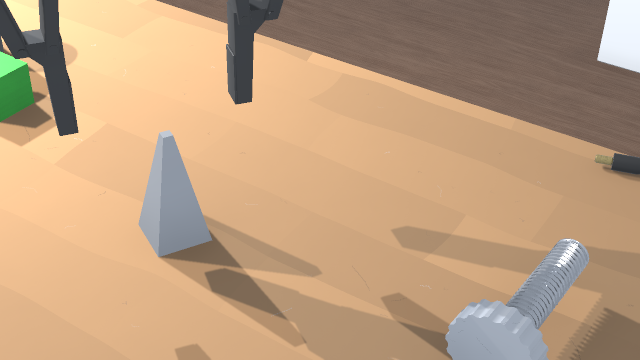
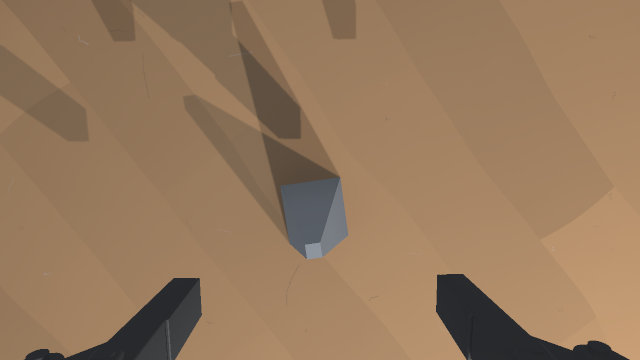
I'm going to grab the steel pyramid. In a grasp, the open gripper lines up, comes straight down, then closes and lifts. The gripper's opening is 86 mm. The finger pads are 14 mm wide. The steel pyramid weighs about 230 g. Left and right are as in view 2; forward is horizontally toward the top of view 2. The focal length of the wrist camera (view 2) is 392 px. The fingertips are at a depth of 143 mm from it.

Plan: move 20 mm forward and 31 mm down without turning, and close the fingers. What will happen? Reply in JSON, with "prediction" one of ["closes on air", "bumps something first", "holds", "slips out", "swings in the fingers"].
{"prediction": "holds"}
